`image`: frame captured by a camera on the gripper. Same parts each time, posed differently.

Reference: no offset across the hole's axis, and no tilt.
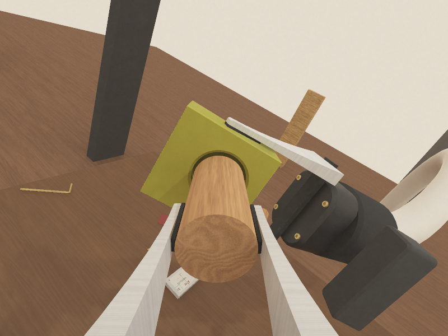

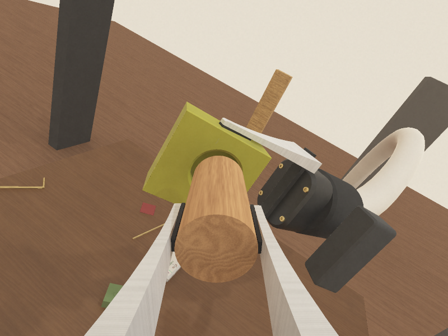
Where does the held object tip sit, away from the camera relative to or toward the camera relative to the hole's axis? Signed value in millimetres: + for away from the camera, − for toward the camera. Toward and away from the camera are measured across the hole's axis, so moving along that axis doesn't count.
-4.5

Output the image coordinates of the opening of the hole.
(215, 175)

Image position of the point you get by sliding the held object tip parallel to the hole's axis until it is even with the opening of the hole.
(215, 169)

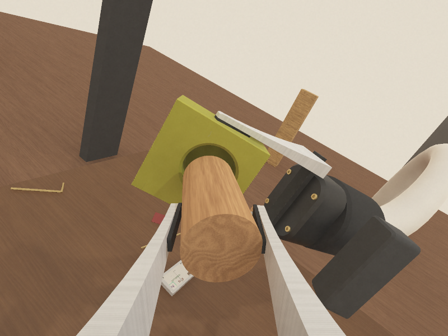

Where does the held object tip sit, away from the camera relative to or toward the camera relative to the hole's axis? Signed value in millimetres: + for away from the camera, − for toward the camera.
3.1

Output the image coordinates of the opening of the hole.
(208, 172)

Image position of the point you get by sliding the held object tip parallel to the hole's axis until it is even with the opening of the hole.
(208, 176)

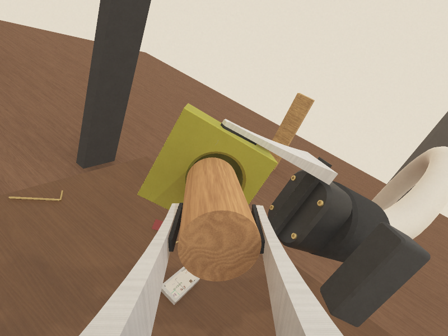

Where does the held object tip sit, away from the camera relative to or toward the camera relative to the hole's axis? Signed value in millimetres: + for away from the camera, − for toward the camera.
0.1

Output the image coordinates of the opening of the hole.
(215, 180)

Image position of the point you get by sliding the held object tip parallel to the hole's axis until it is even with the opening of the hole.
(211, 180)

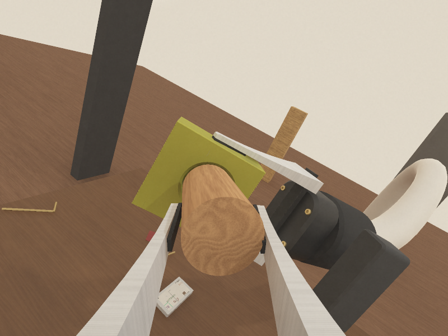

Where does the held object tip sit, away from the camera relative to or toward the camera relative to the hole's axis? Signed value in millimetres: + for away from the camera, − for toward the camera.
-3.5

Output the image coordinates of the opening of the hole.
(207, 189)

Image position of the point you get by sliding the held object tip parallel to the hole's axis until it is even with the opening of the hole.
(207, 184)
